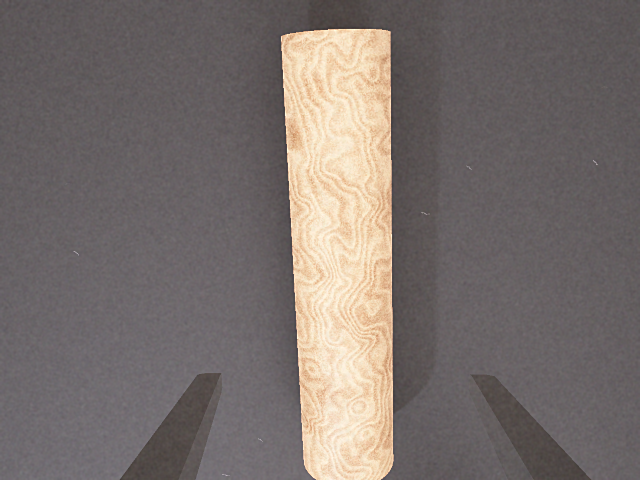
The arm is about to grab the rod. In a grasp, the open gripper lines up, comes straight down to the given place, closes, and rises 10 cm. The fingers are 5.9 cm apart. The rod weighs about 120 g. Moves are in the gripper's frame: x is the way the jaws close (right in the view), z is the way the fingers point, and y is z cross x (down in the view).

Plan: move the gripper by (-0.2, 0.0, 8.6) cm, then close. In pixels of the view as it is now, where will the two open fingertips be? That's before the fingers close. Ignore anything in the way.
(256, 269) and (408, 270)

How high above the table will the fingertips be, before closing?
2.2 cm

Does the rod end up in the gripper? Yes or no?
Yes
